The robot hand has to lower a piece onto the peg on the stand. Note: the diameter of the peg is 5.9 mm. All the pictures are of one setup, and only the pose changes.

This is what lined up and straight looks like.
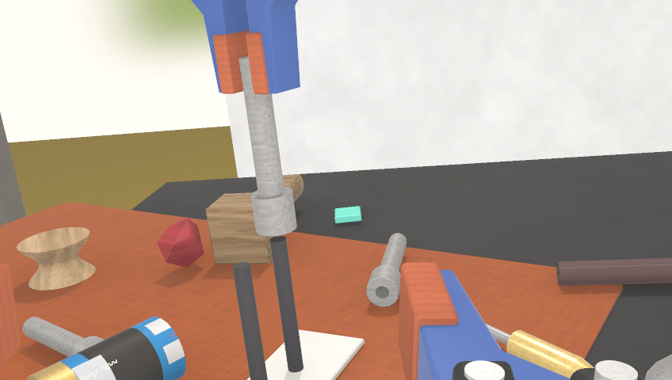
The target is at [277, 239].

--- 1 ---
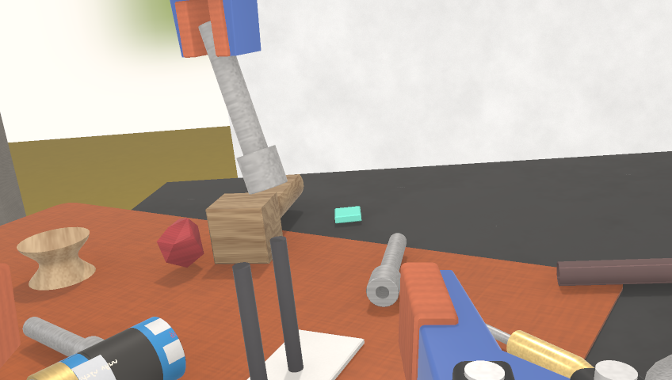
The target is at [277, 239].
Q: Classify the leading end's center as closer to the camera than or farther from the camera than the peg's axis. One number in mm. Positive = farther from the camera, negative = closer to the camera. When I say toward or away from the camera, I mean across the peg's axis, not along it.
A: 5.8
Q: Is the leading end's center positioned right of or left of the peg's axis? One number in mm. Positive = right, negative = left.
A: -0.8
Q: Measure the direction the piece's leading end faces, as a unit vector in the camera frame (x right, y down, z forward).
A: [0.32, 0.94, 0.09]

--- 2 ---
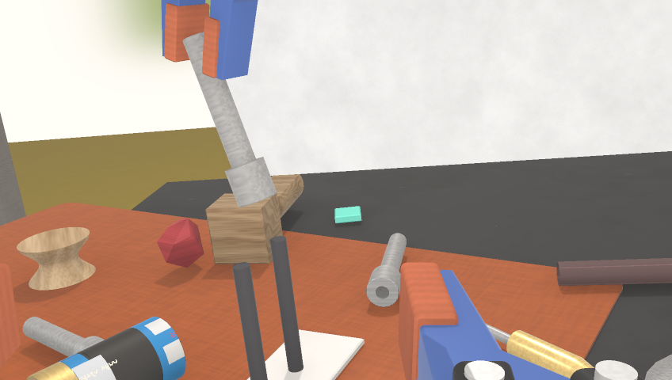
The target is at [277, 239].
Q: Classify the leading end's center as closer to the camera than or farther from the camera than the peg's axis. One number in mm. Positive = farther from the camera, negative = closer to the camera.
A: 5.3
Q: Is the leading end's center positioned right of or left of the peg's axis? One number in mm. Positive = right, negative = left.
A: -5.1
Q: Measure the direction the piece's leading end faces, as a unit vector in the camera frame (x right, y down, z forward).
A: [0.34, 0.93, 0.12]

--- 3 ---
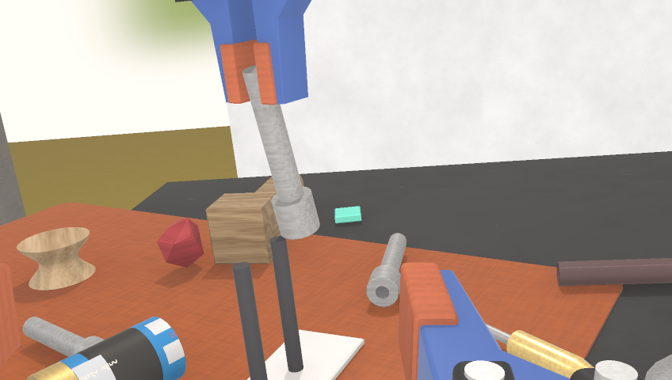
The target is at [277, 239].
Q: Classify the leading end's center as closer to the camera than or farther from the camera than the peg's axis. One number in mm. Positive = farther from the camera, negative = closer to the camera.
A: 2.9
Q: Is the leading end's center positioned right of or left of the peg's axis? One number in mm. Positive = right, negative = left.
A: 8.5
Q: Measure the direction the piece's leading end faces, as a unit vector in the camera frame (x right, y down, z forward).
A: [0.22, 0.88, 0.43]

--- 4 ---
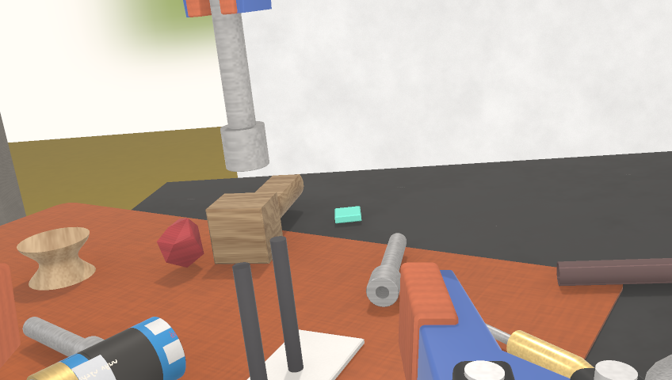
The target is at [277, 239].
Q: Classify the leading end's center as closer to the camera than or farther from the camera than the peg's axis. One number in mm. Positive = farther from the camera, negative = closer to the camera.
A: -6.1
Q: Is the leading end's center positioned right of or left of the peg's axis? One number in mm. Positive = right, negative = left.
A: -6.7
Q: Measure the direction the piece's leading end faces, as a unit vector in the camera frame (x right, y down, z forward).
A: [0.10, 0.95, 0.30]
